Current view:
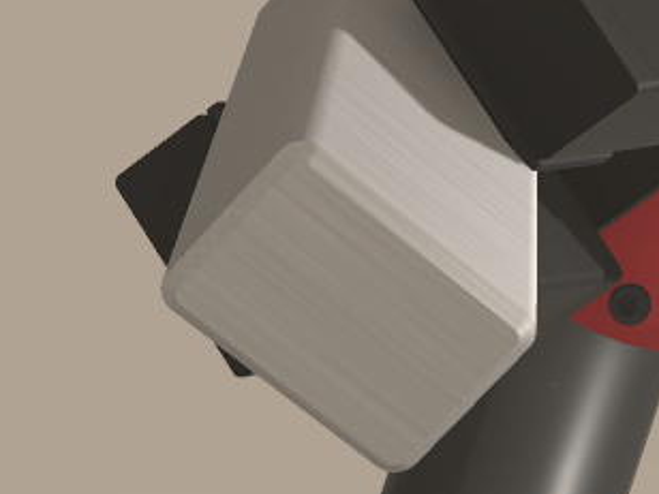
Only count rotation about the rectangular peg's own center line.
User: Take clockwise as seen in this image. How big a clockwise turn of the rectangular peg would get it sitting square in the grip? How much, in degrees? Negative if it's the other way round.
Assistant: +9.9
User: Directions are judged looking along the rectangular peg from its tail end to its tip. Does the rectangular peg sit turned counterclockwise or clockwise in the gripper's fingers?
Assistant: clockwise
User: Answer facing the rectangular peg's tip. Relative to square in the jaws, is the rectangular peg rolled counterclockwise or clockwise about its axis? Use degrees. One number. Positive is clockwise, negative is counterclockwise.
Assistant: -9.9
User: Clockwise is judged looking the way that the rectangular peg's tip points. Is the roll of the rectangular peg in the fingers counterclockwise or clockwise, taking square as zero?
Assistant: clockwise
